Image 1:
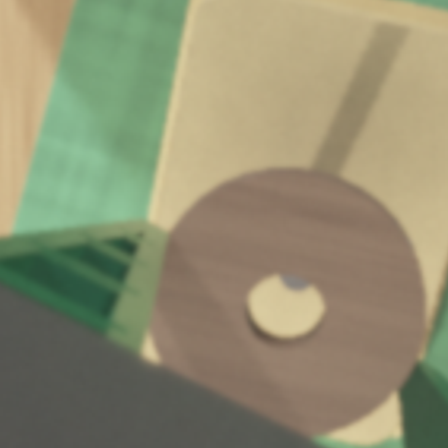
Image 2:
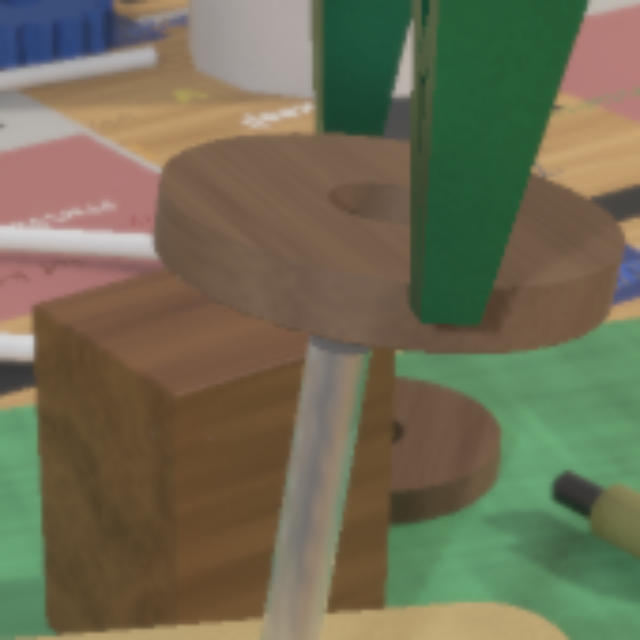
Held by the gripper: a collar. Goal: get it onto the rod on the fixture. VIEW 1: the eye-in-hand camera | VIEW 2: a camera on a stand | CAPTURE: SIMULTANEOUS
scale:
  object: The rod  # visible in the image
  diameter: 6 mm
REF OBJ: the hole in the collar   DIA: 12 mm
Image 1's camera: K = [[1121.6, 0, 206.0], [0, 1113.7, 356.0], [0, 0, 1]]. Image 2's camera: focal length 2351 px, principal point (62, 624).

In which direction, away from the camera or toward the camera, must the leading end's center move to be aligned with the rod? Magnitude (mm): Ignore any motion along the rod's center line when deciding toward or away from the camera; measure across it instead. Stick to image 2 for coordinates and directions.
0.5 mm toward

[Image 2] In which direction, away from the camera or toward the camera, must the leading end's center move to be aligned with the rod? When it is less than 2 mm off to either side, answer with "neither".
neither

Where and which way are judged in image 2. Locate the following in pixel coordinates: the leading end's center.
(380, 267)

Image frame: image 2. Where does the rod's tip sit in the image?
(340, 342)

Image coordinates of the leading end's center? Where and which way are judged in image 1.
(286, 300)

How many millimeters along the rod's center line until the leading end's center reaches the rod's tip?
7.8 mm

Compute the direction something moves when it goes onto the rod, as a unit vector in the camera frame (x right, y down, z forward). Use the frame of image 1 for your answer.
[0.11, -0.34, 0.93]

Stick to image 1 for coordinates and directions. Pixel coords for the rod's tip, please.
(297, 274)

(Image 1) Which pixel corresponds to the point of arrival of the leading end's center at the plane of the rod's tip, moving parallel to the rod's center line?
(288, 287)

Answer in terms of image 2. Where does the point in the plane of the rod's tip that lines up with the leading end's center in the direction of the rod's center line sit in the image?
(367, 345)

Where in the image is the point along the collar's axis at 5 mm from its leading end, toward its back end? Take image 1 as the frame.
(285, 310)

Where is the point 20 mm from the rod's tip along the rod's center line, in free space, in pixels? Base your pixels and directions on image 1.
(291, 310)

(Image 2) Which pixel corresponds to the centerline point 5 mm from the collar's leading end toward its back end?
(389, 216)

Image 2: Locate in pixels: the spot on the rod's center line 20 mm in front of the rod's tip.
(374, 138)

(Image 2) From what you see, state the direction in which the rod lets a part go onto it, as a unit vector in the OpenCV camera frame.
[-0.10, 0.88, 0.47]

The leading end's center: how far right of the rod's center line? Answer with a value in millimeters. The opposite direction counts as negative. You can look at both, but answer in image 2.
2.5

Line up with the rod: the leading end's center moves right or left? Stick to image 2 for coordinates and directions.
left
